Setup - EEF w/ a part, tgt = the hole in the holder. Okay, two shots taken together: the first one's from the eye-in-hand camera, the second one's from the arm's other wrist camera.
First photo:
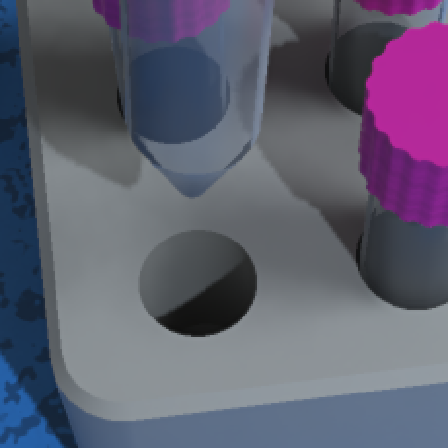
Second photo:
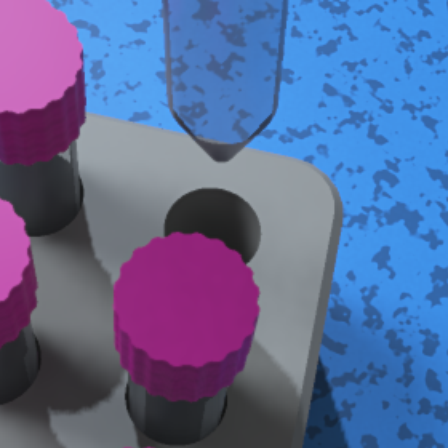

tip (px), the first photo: (191, 183)
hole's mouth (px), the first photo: (198, 282)
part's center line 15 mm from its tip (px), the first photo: (194, 65)
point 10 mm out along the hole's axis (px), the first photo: (193, 226)
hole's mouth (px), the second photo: (212, 231)
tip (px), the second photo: (221, 151)
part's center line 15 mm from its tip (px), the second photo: (224, 54)
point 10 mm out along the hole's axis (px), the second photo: (219, 184)
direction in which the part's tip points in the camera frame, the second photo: [-0.05, 0.29, 0.96]
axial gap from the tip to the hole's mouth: 0.016 m
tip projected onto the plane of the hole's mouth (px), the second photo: (210, 231)
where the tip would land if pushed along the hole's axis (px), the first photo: (200, 281)

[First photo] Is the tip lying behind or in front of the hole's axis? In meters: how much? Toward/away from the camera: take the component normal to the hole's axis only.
0.000 m

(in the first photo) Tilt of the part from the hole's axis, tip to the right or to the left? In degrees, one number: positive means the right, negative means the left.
-3

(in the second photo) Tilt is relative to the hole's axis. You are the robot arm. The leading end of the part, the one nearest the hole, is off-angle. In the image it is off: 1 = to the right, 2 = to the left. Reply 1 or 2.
1

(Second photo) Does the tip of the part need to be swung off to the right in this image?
No.
